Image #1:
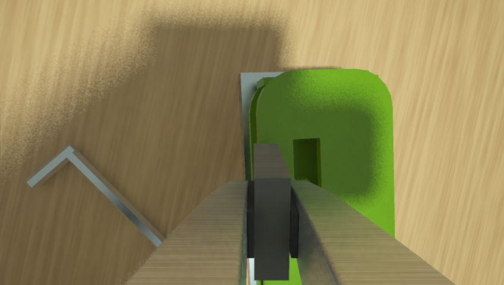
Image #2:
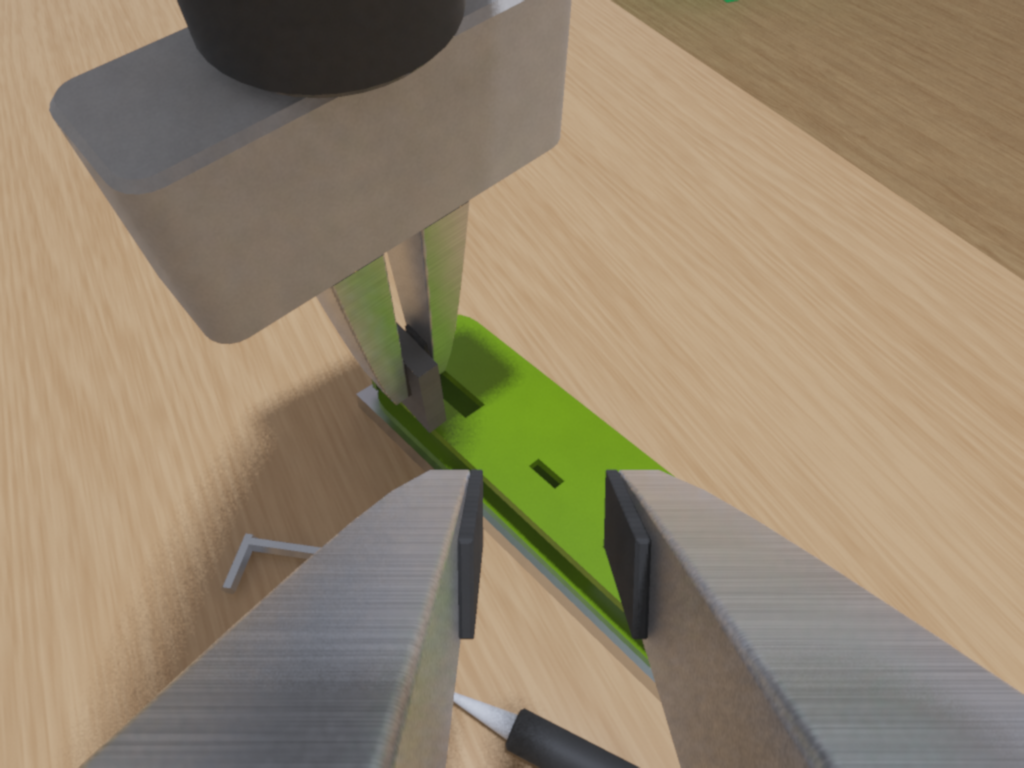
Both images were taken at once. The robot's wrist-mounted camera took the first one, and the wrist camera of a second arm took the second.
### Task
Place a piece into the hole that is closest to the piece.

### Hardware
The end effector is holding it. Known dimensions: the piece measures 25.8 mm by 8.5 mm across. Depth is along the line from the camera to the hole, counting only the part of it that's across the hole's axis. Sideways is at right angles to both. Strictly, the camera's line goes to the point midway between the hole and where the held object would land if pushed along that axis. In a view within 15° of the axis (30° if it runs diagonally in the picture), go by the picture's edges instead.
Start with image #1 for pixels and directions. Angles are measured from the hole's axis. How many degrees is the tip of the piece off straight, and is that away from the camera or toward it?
4.4°, away from the camera

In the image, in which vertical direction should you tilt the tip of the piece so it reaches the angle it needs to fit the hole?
Down

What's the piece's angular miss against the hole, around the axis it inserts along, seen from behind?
2.0 degrees clockwise

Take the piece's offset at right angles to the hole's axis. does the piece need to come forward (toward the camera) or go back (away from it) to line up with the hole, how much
back, 15 mm

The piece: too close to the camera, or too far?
Too close

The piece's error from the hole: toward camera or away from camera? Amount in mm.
Toward camera, 15 mm.

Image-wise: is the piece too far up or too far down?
Too far down
